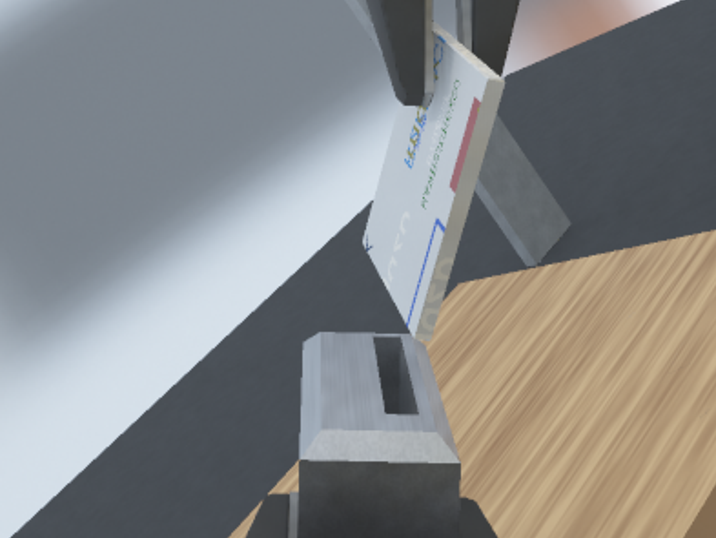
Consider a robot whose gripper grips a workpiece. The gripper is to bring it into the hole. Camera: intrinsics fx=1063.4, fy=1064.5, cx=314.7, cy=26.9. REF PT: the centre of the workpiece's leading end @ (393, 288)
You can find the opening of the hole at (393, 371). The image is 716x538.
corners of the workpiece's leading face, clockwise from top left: (361, 243), (376, 245), (430, 341), (413, 340)
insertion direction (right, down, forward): [-0.02, 1.00, 0.05]
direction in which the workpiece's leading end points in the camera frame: [-0.23, 0.95, 0.22]
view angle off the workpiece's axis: 65°
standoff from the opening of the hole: 9.5 mm
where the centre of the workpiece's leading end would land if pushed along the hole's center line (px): (391, 363)
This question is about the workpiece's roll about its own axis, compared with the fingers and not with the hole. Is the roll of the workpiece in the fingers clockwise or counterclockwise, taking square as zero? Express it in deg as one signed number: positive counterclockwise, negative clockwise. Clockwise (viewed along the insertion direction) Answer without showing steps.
12
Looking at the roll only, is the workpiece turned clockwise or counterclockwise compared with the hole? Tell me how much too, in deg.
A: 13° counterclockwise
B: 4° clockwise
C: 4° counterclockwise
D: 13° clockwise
A
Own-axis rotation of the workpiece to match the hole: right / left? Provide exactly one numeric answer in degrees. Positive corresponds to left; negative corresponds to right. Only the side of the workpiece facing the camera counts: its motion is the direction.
13
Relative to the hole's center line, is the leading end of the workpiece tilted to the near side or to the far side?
far side
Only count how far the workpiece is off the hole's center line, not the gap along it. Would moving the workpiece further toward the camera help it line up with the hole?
Yes
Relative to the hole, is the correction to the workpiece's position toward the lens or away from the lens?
Toward the lens
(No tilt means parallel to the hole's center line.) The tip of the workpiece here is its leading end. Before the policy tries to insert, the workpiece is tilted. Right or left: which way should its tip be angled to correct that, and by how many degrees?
Right, 13 degrees
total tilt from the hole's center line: 16°
